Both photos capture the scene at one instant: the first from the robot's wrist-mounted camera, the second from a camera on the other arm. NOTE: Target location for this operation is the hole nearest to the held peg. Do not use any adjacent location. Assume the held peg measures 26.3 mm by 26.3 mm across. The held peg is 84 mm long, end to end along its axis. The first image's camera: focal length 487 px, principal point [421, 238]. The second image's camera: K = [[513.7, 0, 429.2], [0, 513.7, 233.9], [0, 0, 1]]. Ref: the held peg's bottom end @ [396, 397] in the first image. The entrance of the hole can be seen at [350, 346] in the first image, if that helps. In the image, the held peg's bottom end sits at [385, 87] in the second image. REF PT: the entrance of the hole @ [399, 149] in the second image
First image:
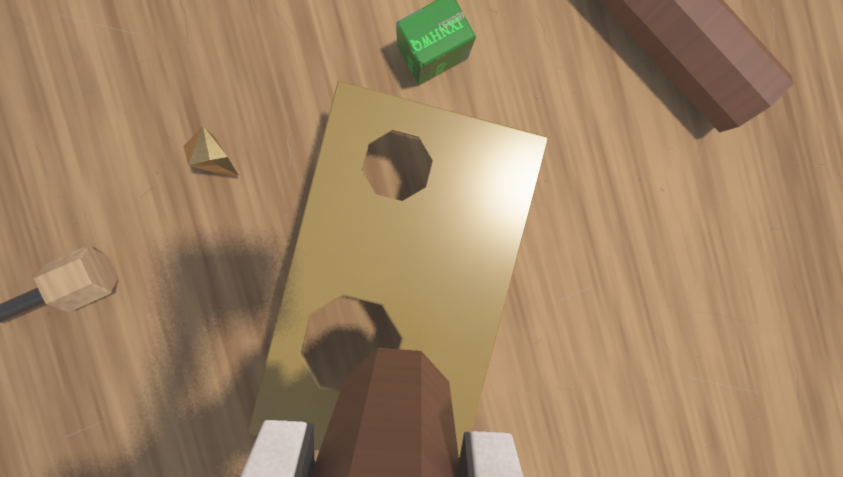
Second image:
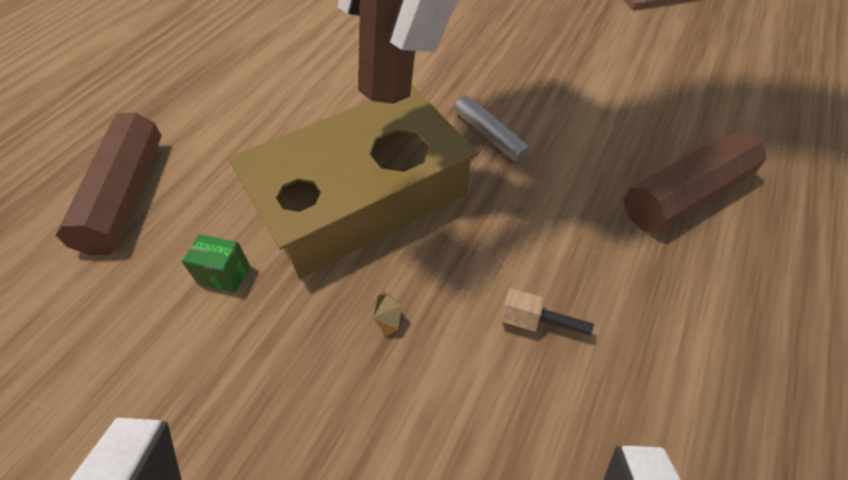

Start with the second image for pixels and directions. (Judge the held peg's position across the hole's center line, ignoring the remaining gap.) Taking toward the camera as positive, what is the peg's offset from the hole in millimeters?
-15.1 mm
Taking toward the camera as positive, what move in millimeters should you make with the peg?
15.1 mm
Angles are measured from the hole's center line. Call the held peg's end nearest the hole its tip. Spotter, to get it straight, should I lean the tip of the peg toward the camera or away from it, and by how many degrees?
Away from the camera, 4°
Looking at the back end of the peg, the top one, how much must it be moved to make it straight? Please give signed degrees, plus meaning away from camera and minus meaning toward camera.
-4°
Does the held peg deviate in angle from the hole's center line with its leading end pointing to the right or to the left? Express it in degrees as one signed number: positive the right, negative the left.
-7
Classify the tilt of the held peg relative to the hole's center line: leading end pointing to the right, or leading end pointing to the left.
Left
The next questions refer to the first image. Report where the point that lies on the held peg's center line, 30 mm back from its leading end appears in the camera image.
[388, 471]
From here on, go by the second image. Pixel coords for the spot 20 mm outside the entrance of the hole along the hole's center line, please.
[397, 121]
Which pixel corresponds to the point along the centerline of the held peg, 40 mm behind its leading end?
[390, 10]
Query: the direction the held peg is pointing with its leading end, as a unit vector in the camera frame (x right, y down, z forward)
[-0.13, 0.64, 0.76]
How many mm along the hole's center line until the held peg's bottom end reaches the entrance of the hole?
29.6 mm
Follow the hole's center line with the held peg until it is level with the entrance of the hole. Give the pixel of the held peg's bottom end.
[388, 130]
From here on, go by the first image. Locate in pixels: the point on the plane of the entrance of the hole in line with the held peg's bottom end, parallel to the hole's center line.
[397, 365]
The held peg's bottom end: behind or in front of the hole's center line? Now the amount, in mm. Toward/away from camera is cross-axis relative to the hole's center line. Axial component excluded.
Behind, 2.9 mm
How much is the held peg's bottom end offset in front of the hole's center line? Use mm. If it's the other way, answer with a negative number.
-2.9
